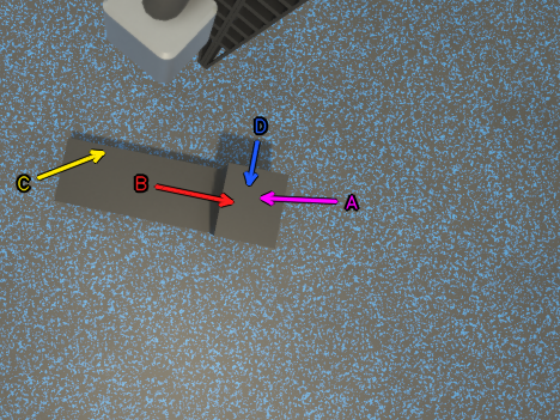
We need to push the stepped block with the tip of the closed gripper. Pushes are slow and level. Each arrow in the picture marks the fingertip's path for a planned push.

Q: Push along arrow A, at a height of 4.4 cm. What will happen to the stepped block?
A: It slides along with almost no turn.
